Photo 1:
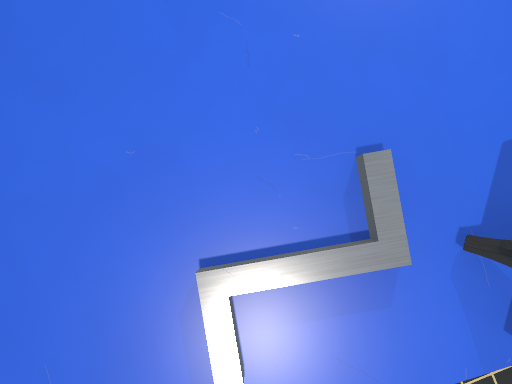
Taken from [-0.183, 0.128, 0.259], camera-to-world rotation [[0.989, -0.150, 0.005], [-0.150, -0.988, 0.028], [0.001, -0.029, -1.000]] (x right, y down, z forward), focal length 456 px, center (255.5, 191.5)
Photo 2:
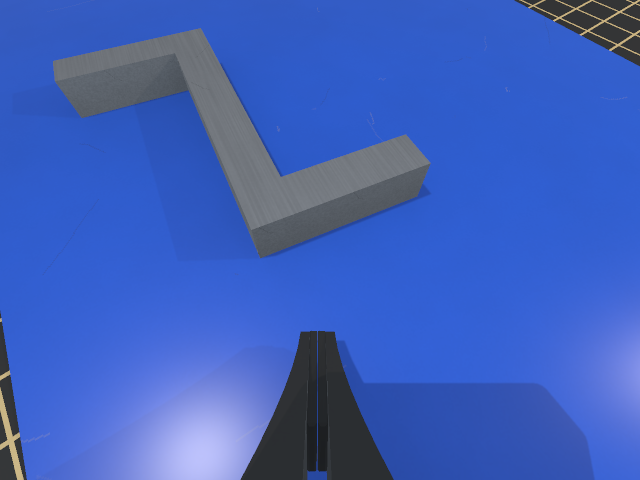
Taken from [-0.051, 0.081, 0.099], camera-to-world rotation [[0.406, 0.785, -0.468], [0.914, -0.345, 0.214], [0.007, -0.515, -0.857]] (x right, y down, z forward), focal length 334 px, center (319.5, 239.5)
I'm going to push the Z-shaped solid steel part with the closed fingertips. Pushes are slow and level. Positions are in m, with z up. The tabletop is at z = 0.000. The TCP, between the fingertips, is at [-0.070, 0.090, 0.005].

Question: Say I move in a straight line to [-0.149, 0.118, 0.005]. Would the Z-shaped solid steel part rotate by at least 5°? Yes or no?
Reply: Yes

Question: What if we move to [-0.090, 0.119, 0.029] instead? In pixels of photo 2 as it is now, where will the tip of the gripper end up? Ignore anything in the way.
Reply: [392, 209]

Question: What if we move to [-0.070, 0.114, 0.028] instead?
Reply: [414, 283]
